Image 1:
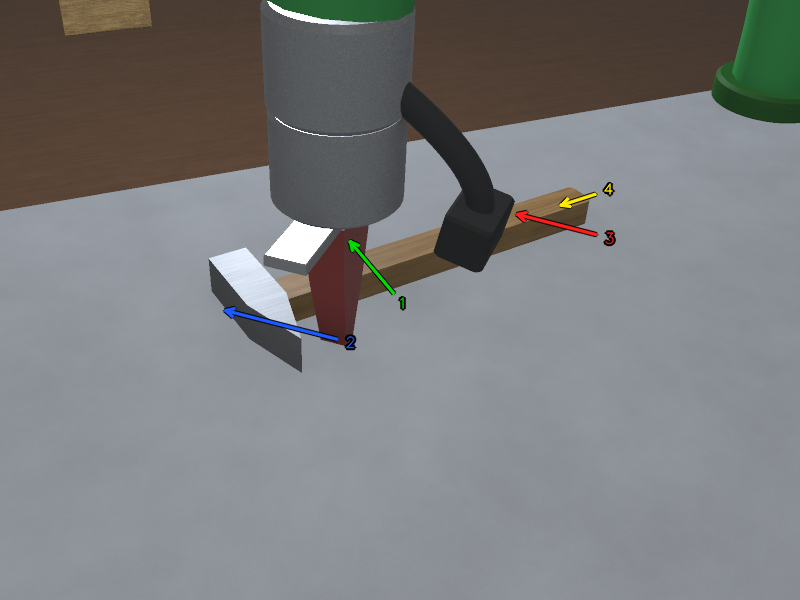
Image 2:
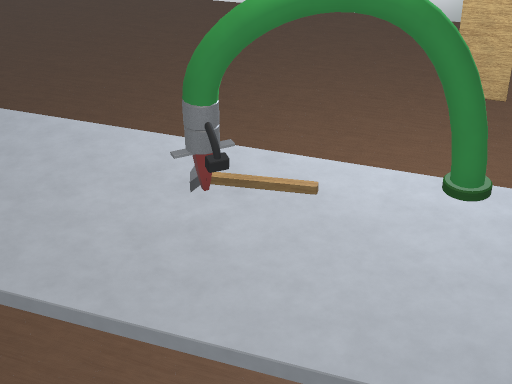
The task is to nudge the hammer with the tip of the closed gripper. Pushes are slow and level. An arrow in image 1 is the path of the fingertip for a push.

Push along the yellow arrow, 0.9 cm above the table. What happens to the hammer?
It slides along with almost no turn.

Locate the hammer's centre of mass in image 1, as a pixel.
(284, 293)
